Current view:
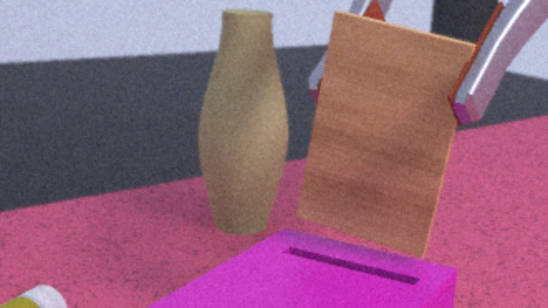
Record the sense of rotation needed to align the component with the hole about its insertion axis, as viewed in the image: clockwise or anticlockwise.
clockwise

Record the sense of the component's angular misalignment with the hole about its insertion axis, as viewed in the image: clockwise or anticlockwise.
anticlockwise

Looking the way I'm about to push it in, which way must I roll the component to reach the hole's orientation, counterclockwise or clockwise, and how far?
Clockwise, 6°.

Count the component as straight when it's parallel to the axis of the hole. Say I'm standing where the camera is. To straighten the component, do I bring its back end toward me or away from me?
Away

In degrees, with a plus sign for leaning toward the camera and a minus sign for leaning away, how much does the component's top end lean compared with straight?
+2°

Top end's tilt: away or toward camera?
toward

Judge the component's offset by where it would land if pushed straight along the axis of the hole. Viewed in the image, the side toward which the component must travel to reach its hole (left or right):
Left

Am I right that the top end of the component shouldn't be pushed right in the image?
Yes

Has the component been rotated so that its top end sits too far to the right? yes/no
yes

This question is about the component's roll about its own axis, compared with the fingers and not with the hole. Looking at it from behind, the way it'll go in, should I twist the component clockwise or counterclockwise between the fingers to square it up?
clockwise

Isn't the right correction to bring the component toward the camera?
Yes

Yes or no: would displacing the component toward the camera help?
Yes
